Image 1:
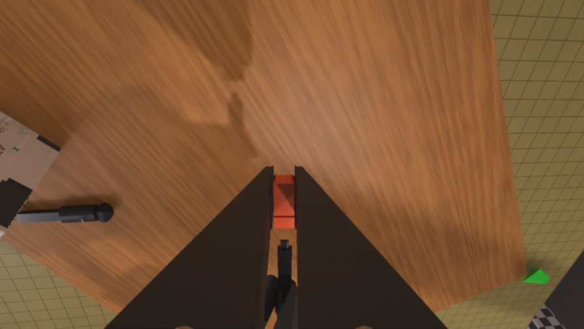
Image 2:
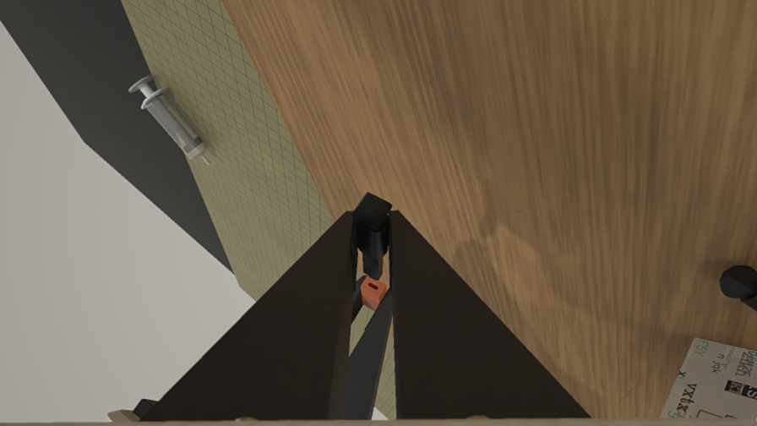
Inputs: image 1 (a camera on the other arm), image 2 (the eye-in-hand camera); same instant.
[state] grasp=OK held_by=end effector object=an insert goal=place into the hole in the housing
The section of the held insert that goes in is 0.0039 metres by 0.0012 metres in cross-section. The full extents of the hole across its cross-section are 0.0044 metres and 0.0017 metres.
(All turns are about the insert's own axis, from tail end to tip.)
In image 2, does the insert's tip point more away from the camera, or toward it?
Away

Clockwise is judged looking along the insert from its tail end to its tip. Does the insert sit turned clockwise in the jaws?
Yes

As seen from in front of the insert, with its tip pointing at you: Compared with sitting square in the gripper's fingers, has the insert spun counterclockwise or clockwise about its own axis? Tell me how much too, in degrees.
30.9 degrees counterclockwise

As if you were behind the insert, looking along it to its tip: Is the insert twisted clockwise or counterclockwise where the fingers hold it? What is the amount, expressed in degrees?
30.9 degrees clockwise
